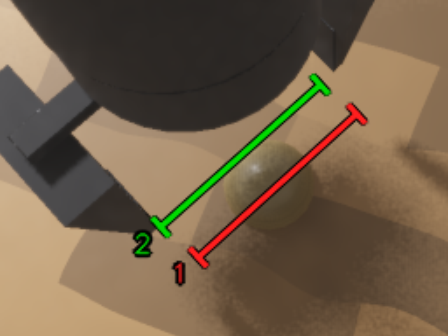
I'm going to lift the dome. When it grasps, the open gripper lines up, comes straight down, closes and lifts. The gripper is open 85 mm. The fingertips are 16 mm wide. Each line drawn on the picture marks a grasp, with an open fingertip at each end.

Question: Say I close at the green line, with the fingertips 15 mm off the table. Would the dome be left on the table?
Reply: Yes.
